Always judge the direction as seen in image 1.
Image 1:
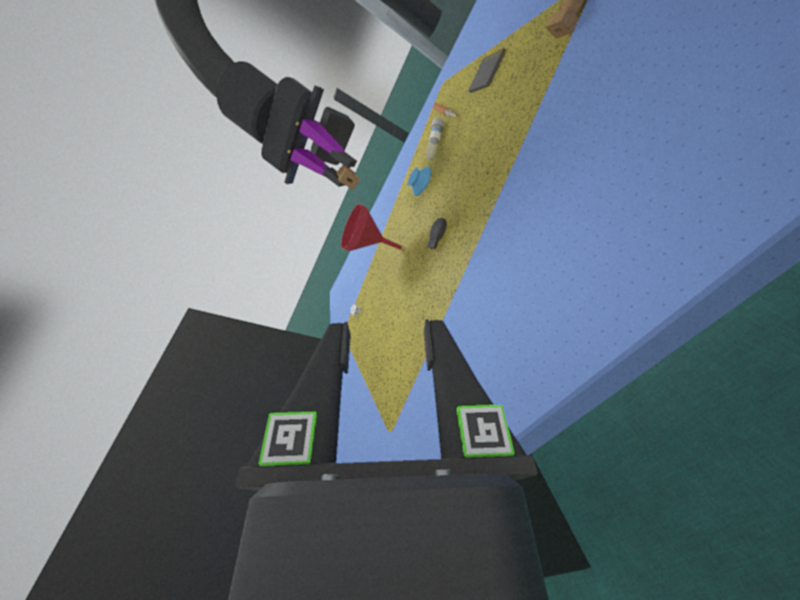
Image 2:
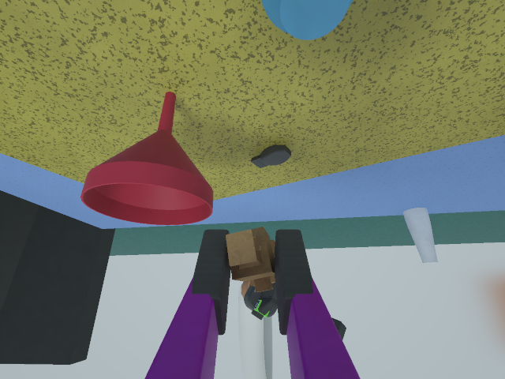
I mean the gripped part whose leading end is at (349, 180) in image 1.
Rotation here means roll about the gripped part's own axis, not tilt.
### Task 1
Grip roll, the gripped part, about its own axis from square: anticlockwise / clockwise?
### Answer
clockwise
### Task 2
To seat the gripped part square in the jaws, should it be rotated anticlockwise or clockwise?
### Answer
anticlockwise
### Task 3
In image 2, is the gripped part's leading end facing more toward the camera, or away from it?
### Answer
away
